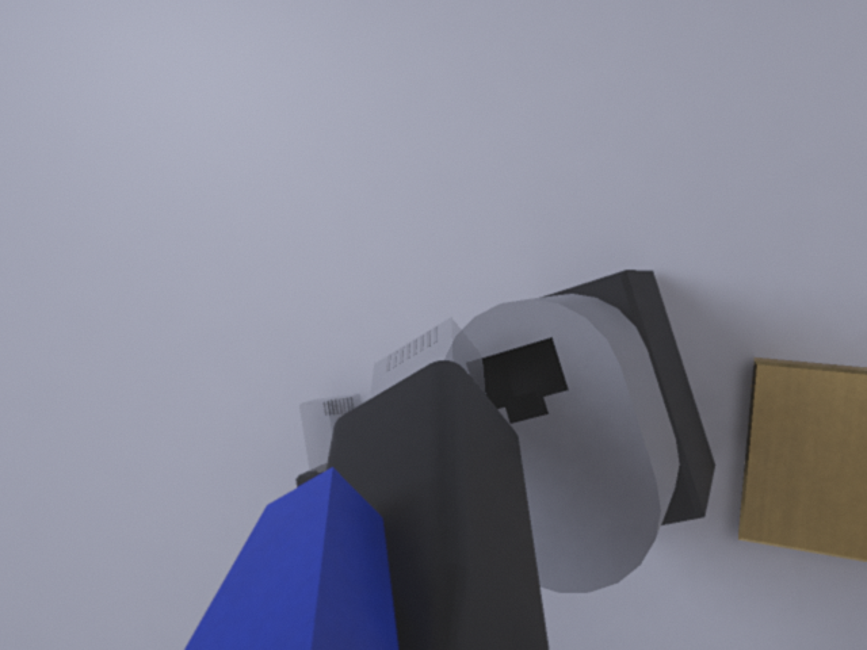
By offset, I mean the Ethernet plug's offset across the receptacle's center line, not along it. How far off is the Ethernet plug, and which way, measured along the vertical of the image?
5.6 mm toward the top

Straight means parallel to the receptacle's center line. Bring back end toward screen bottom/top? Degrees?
Toward screen top, 32°

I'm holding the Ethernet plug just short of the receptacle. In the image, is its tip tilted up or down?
Up

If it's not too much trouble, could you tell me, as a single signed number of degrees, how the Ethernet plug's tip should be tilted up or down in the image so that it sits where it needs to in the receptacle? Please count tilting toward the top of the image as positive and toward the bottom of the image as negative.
-32°

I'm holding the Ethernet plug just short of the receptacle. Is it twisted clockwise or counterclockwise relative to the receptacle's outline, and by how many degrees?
Counterclockwise, 12 degrees.

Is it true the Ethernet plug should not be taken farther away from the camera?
Yes

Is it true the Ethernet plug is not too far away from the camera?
No

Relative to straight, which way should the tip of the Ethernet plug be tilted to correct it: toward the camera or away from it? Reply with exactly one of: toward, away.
toward

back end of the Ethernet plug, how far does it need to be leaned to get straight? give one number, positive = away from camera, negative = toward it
+11°

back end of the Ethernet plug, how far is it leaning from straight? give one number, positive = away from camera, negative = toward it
-11°
